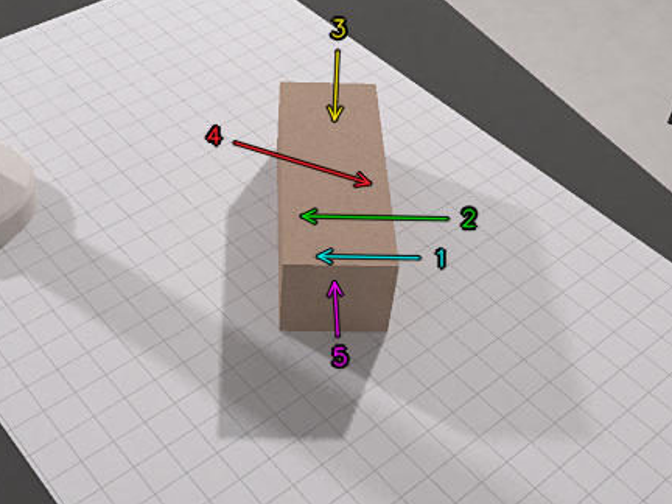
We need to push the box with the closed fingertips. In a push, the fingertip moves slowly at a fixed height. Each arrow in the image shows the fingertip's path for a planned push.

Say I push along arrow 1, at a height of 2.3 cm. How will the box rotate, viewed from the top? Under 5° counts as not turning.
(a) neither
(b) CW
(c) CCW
b
